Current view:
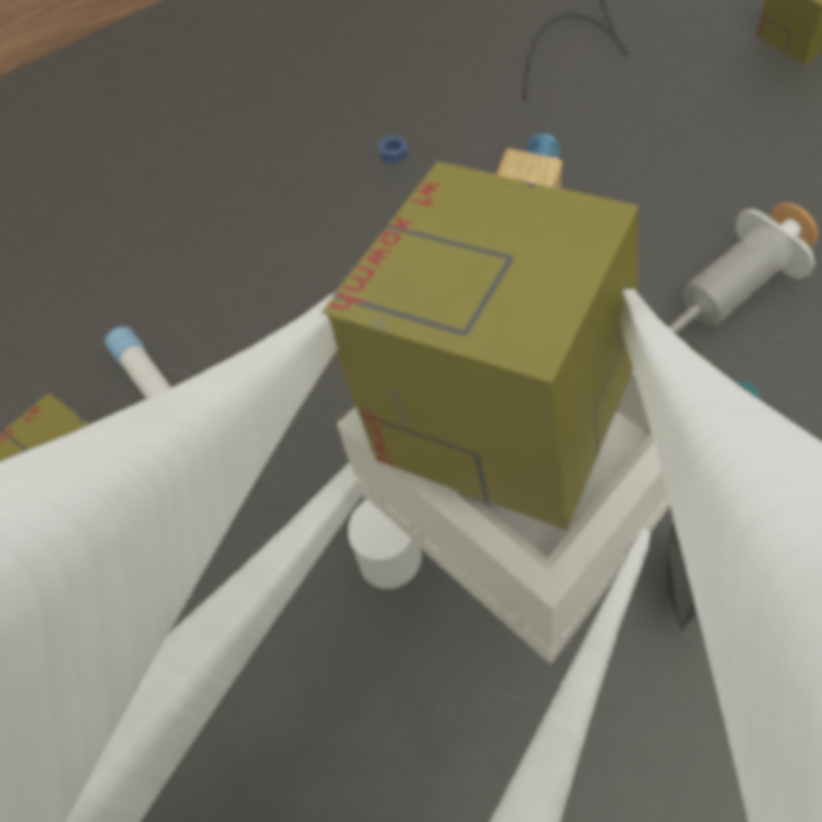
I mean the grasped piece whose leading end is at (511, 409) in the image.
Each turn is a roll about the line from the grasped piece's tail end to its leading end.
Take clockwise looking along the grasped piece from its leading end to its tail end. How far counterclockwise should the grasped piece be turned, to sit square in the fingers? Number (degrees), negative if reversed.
-22.8
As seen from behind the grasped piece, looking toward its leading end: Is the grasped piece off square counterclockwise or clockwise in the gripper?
Clockwise
